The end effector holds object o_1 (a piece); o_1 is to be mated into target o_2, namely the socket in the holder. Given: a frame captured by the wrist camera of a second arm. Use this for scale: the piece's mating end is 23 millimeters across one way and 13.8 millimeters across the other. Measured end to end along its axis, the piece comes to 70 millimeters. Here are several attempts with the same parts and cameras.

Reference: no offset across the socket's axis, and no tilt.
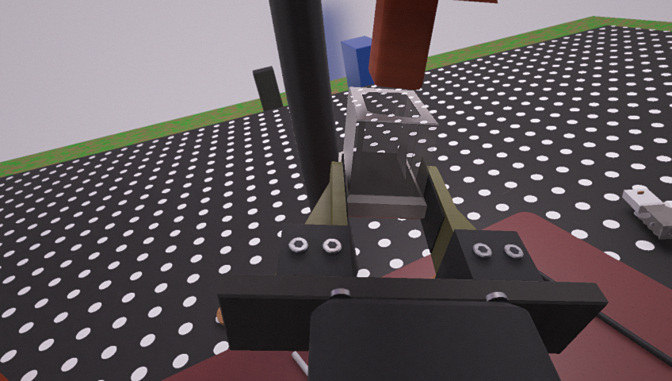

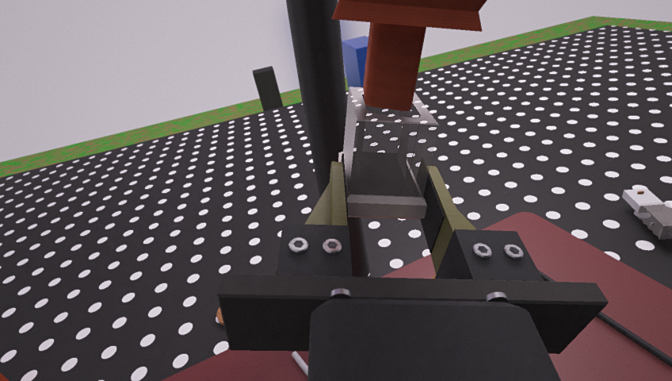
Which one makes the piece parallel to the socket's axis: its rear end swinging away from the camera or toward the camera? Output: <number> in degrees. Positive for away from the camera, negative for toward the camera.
1

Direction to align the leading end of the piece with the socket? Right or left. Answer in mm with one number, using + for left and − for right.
-1.5

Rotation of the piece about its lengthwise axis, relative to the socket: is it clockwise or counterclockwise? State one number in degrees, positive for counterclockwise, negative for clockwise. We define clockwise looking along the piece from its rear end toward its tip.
-4
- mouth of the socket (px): (389, 103)

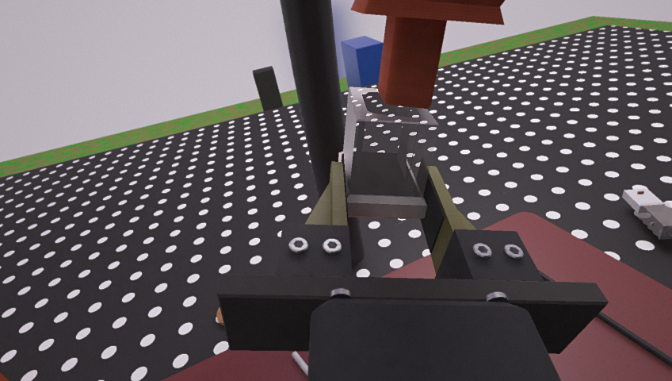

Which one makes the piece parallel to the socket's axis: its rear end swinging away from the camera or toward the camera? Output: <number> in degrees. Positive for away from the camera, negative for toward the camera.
-4

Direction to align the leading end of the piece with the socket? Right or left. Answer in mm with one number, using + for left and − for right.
3.7

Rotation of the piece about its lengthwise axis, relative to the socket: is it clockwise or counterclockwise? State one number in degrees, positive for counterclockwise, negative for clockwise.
-1
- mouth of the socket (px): (389, 103)

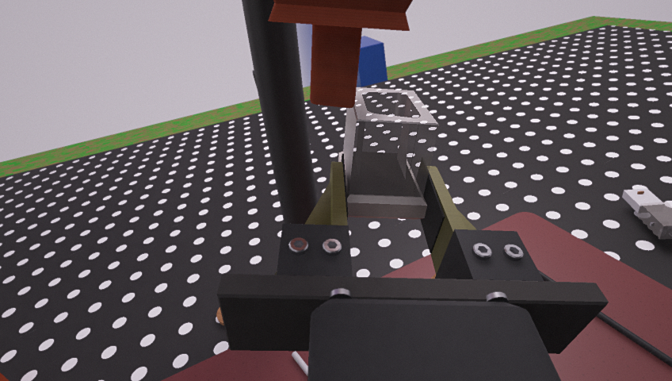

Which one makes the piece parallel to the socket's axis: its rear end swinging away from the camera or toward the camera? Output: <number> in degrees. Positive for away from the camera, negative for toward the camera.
0

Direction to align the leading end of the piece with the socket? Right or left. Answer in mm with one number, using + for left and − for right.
-18.9

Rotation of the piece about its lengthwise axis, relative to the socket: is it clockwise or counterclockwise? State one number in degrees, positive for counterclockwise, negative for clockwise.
0
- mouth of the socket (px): (389, 103)

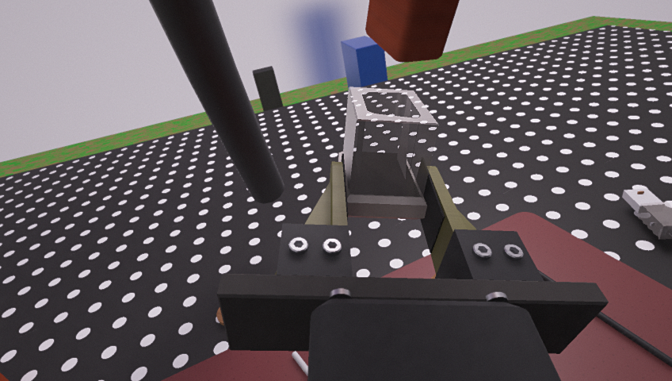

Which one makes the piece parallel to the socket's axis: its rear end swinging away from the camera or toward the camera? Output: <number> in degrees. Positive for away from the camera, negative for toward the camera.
17

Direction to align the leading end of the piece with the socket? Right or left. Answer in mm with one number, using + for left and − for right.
0.5

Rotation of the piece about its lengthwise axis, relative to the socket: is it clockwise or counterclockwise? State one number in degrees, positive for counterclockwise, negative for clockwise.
26
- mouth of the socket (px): (389, 103)

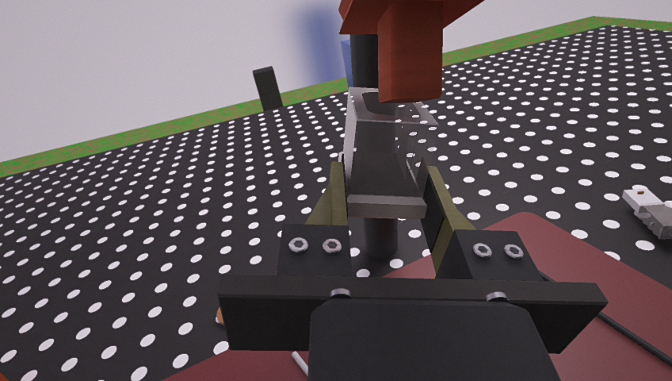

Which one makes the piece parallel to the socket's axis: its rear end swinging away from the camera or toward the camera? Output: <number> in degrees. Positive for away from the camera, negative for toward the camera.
-20

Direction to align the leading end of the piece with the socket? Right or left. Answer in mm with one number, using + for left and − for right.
5.3

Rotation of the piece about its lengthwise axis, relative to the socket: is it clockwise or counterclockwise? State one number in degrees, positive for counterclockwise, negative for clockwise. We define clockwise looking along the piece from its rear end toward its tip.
3
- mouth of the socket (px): (389, 103)

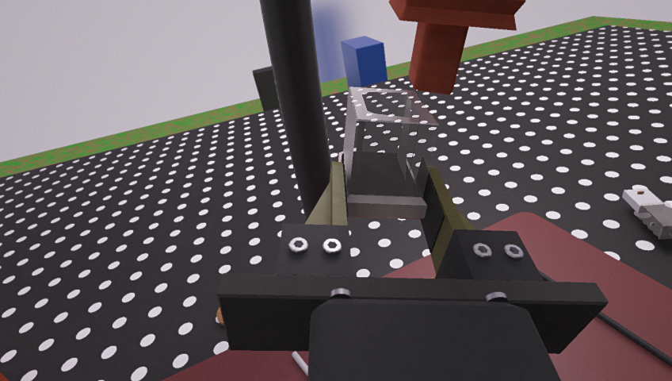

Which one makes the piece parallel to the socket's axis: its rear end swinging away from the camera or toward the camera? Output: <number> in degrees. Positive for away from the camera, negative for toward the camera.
2

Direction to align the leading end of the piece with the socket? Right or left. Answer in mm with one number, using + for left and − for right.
12.2

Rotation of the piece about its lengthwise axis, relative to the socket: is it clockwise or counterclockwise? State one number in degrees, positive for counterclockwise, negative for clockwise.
-5
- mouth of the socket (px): (389, 103)
